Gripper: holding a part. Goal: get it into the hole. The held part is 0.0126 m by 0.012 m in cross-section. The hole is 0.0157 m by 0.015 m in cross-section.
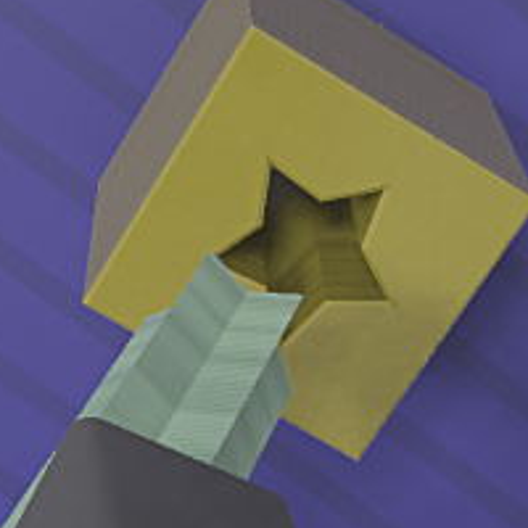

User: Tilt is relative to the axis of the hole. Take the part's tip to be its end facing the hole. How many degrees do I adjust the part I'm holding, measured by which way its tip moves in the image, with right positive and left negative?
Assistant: -15°
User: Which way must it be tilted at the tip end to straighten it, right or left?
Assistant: left
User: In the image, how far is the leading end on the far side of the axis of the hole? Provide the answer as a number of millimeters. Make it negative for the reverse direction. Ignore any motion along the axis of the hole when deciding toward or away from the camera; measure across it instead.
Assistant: -1.8
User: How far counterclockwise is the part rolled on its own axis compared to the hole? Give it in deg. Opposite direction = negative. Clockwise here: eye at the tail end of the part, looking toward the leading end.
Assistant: -9
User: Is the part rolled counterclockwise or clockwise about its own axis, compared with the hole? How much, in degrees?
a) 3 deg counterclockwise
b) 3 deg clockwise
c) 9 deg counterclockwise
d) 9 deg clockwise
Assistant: d
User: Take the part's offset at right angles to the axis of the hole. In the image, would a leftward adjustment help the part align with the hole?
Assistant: No
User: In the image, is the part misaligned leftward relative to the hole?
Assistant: Yes
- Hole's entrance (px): (307, 254)
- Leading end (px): (229, 331)
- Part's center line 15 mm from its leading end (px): (179, 414)
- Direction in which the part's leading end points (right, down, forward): [0.28, -0.52, 0.81]
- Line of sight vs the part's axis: 27 deg
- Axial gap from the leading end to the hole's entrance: 22.4 mm
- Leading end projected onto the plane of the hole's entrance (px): (226, 243)
